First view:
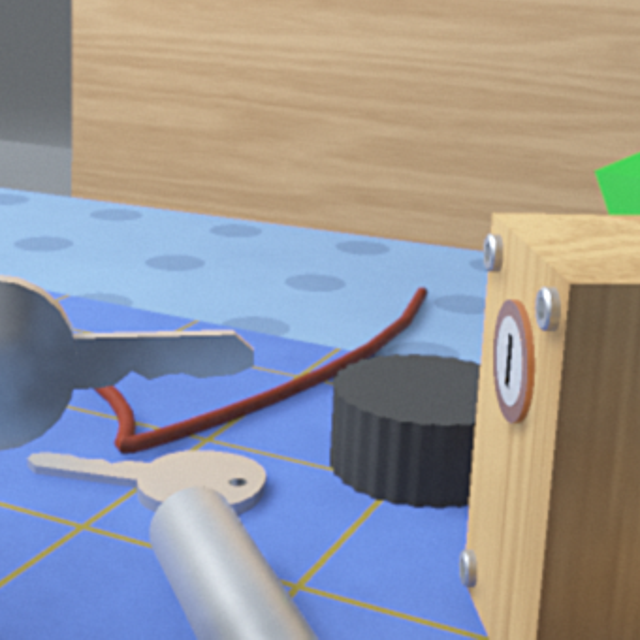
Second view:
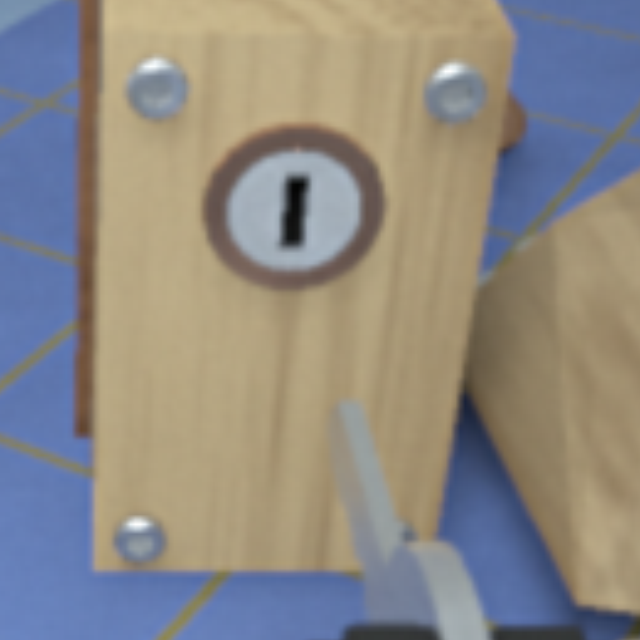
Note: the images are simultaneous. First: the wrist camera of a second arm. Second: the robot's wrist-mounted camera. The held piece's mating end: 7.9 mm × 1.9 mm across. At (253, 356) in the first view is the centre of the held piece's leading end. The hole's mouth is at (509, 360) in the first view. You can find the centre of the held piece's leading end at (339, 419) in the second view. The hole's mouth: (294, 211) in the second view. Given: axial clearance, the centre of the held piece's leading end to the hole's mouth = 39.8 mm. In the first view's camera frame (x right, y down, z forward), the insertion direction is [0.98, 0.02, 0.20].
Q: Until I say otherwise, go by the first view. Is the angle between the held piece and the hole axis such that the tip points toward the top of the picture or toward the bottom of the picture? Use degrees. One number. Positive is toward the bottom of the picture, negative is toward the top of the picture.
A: -1

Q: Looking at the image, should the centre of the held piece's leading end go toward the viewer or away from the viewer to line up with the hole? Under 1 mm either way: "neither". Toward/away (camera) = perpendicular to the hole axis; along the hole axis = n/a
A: neither

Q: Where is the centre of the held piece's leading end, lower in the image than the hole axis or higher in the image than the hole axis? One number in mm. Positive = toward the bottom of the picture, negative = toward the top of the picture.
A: -1

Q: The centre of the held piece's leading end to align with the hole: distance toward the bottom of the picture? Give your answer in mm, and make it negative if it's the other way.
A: 1

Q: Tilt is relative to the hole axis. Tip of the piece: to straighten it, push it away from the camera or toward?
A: Toward

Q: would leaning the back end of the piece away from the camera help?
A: yes
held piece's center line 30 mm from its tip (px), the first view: (44, 362)
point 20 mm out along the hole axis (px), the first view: (383, 361)
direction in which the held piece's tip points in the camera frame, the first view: [0.97, 0.01, 0.24]
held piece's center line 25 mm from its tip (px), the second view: (393, 610)
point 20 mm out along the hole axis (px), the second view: (314, 310)
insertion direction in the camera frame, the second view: [-0.02, -0.58, 0.81]
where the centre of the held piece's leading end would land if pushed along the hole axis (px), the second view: (294, 203)
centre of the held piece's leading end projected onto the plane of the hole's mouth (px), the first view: (509, 355)
